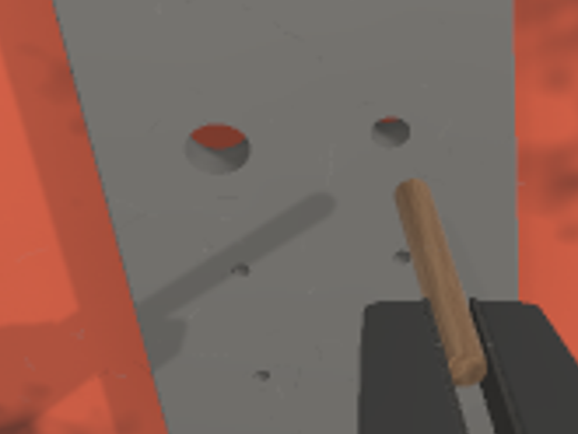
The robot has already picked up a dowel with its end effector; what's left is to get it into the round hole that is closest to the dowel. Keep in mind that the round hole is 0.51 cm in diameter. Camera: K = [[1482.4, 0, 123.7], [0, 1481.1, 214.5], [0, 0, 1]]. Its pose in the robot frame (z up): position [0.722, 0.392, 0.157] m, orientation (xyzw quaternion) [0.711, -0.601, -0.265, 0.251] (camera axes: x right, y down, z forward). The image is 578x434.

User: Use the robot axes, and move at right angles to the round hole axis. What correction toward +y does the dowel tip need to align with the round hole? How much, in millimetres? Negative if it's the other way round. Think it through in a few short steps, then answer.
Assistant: Move to the right ≈ -2.0 mm, along [0.33, -0.95, 0.00]
Move further from the camera ≈ -2.5 mm, along [-0.95, -0.33, 0.00]
y: -2.0 × -0.95 + -2.5 × -0.33 = 2.7 mm
=> +2.7

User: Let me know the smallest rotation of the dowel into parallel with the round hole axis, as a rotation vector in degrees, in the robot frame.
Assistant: [-3, -10, 0]

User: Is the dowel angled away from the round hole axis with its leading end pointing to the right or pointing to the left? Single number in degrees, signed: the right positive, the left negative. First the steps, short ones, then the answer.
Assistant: Leading end at (412, 194)
30 mm back along its center line: (457, 343)
If it were straight, that would be at (430, 376)
The difference has a component of 30.0 px to the right
At about 9.41 px/mm, that's 30.0 / 9.41 = 3.2 mm
Its back end leans asin(3.2 / 30) = 6° that way, so its leading end points to the left
=> -6

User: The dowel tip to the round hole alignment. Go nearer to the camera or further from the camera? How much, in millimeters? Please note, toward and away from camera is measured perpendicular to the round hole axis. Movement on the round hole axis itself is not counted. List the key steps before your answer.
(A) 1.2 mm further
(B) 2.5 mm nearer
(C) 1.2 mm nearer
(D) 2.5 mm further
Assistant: Leading end at (412, 194), round hole at (390, 132)
Gap along the axis ≈ 9.4 mm
Pushed straight in, it lands at (407, 146)
Its miss has a component of 15.0 px further from the camera
Scale that way ≈ 5.97 px/mm
Offset = 15.0 / 5.97 = 2.5 mm
=> B

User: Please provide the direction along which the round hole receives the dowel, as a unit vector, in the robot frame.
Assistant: [0.00, 0.00, -1.00]

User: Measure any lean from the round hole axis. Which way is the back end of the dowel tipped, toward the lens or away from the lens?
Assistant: Toward the lens

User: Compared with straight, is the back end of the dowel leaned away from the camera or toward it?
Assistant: Toward the camera

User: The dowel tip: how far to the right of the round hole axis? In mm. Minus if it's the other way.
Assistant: +2.0

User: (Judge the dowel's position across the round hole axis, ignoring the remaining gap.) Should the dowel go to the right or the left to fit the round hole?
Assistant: It should go to the left.
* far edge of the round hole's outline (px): (391, 147)
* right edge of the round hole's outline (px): (410, 130)
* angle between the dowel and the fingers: 0 degrees
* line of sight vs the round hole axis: 40 degrees
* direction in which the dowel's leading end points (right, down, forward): [0.00, -0.55, 0.84]
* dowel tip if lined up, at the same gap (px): (394, 180)
